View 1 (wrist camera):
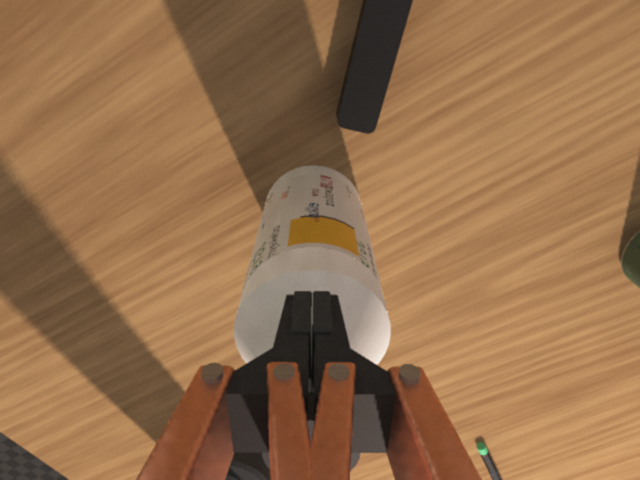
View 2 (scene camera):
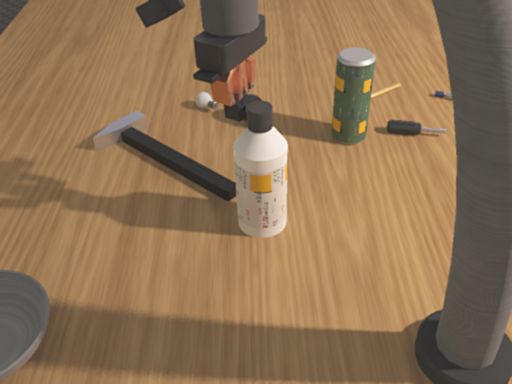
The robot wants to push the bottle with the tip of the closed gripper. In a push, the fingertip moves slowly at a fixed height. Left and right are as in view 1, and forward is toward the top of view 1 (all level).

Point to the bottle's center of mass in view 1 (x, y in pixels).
(313, 270)
